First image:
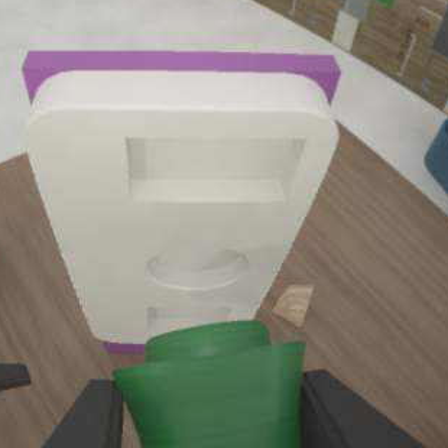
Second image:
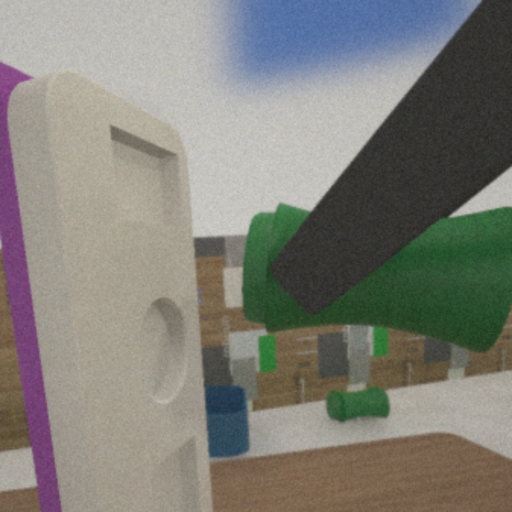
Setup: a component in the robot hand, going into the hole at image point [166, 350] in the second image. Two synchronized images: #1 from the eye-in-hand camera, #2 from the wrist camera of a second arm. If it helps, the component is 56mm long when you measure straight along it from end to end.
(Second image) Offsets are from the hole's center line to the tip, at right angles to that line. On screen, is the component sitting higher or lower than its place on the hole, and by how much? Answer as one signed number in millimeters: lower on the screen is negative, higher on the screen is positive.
+23 mm
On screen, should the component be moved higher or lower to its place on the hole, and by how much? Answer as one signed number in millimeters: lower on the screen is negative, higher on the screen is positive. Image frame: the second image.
-23 mm
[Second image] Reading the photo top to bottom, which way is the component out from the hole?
Toward the top
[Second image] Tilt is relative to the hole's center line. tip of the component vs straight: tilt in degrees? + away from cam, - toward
-8°
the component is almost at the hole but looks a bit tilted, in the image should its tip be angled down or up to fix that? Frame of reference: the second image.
its tip should be angled down.
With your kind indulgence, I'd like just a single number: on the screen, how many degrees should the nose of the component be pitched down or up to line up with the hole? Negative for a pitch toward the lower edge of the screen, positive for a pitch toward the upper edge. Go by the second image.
-7°
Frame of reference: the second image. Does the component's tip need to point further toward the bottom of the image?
Yes
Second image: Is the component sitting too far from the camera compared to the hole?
No
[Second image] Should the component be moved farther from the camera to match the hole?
Yes
